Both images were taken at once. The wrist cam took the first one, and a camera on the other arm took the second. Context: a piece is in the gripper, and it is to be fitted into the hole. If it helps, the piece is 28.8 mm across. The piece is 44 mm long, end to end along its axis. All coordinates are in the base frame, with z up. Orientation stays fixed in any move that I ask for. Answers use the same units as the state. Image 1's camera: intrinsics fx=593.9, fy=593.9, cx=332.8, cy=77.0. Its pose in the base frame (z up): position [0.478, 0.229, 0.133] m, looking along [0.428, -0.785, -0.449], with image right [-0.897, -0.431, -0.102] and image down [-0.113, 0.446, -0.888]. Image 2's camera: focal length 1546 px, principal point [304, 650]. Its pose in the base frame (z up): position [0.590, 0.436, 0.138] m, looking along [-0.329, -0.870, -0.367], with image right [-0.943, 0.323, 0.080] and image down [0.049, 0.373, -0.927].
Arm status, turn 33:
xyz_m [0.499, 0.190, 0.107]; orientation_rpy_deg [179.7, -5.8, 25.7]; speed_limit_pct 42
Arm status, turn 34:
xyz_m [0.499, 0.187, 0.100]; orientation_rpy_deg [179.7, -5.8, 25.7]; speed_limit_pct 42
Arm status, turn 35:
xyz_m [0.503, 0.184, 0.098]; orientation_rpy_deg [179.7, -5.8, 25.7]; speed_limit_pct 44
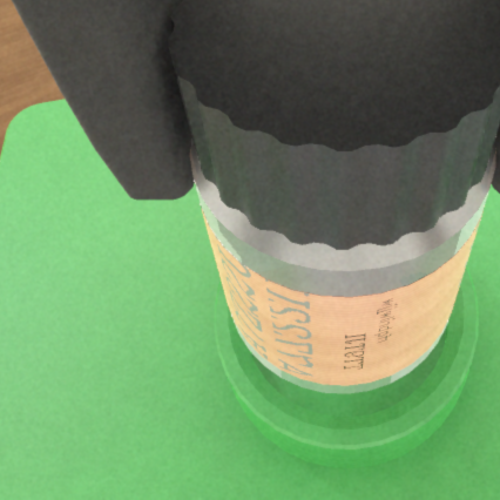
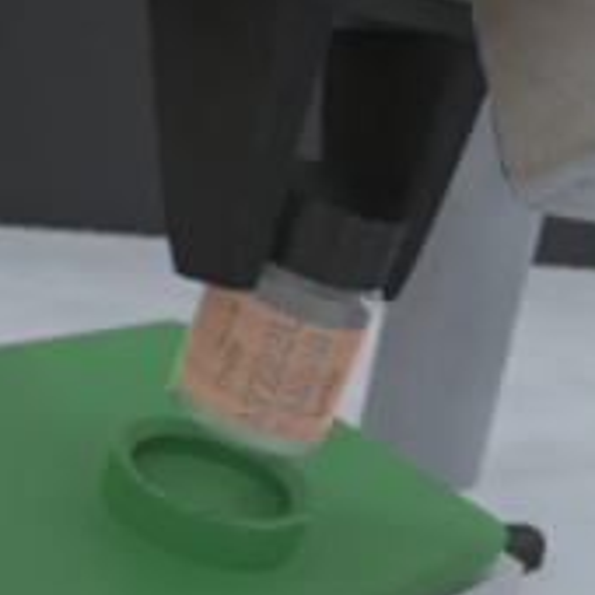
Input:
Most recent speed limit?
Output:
44%

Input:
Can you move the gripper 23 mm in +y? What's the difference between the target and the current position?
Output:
[0.000, 0.023, 0.000]
